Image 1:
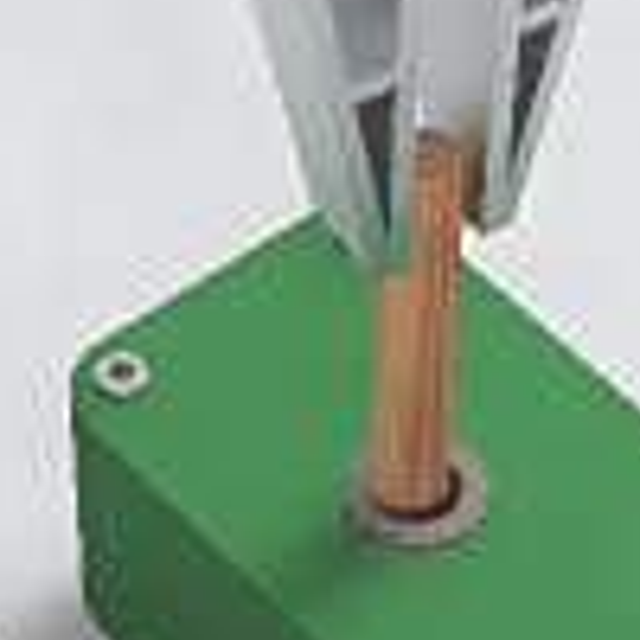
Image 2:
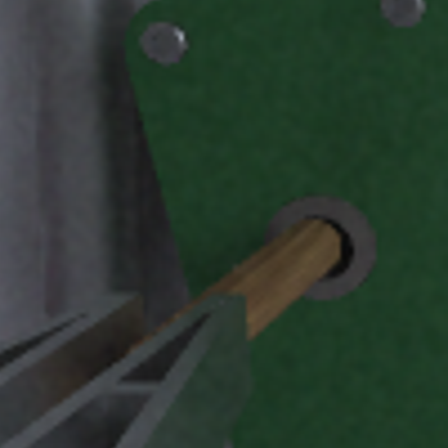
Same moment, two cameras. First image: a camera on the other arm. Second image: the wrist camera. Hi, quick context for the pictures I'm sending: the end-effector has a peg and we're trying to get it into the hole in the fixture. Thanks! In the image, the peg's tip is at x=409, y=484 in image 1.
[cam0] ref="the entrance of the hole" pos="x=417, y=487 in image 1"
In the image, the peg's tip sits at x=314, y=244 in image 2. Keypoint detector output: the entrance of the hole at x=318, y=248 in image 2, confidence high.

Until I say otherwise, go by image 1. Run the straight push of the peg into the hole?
Not yet. Move the peg 0.7 mm right. Then push it straight in.
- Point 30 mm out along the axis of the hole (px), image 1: x=428, y=245
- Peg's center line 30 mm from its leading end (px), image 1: x=419, y=242
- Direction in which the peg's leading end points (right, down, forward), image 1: [0.09, 0.55, 0.83]
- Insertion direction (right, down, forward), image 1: [0.09, 0.55, 0.83]
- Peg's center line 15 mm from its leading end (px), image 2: x=259, y=290
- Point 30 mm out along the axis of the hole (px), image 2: x=199, y=349
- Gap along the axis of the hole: 0.1 mm
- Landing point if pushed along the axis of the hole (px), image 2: x=314, y=244
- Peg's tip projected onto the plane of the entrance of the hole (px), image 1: x=409, y=485
